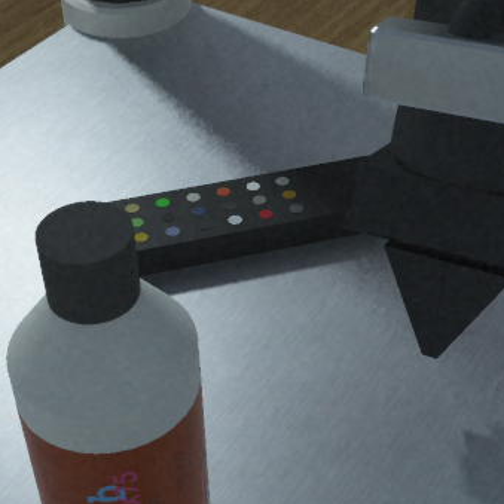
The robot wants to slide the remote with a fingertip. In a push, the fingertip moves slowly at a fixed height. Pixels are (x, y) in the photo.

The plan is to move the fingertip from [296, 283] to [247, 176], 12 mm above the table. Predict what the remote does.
It slides, and turns counterclockwise by about 35° (seen from above).
